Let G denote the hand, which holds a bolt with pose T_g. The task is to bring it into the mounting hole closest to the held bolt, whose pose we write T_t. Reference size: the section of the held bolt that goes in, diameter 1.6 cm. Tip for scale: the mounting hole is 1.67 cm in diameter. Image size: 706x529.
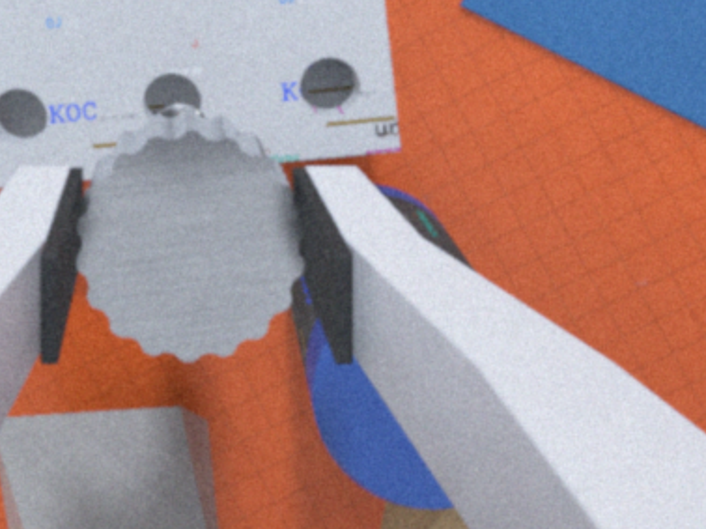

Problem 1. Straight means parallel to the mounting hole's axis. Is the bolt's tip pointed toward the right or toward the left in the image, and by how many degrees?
Toward the left, 3°

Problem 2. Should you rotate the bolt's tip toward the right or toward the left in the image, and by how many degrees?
Toward the right, 3°

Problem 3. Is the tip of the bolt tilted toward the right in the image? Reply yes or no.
no

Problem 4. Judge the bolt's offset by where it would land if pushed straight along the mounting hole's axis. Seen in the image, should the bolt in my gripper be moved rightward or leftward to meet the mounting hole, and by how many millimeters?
Leftward, 3 mm

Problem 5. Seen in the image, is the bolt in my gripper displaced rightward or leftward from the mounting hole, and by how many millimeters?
Rightward, 3 mm

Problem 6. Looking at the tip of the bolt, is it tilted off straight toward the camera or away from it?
Away

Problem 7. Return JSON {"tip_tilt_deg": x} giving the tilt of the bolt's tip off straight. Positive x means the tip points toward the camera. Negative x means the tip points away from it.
{"tip_tilt_deg": -2}
